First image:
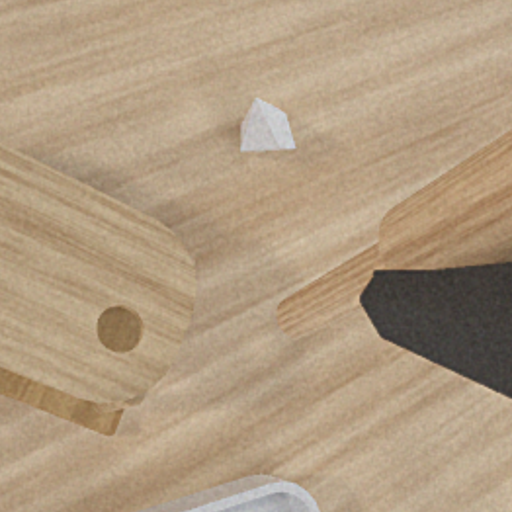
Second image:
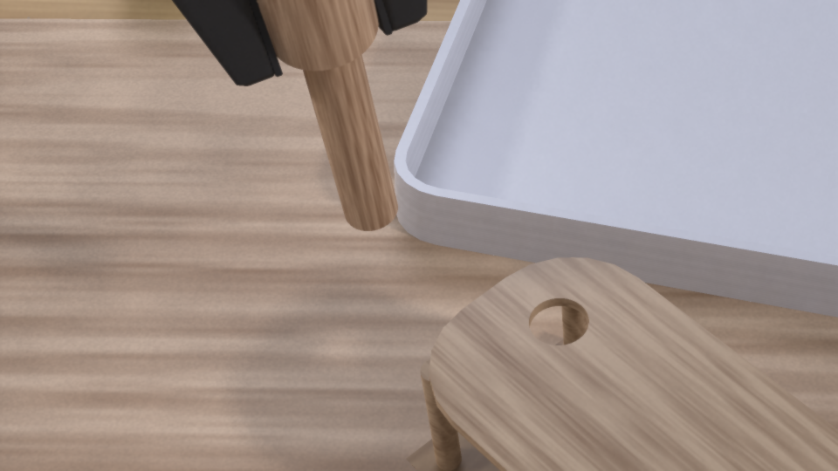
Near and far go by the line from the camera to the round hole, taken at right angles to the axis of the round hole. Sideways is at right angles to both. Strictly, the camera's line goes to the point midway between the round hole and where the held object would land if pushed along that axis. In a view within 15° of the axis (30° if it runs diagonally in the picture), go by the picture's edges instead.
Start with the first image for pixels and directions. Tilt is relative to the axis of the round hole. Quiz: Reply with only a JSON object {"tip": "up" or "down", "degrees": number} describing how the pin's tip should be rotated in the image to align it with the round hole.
{"tip": "up", "degrees": 4}

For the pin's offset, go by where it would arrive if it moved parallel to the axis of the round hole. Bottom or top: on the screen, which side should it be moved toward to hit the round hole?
top

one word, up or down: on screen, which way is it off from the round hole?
down

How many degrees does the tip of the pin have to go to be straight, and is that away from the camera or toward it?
2°, away from the camera

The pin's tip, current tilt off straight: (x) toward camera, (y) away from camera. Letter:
x

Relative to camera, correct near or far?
Near
